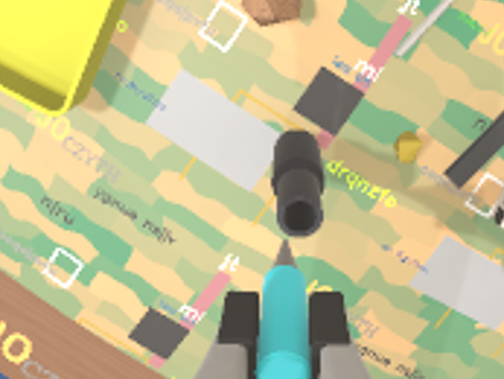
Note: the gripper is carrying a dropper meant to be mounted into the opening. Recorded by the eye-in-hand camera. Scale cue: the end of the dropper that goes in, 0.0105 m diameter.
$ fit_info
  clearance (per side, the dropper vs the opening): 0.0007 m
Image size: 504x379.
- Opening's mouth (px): (299, 216)
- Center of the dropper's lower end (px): (285, 241)
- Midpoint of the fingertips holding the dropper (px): (284, 324)
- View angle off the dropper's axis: 24°
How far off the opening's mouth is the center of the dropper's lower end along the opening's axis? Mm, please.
Can't tell exactly at this size: probably 0 to 14 mm. A closer look would help.
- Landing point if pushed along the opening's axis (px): (285, 232)
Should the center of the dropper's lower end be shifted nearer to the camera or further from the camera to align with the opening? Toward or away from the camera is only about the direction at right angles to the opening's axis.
Nearer
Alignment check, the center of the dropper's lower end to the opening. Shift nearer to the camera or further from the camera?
Nearer
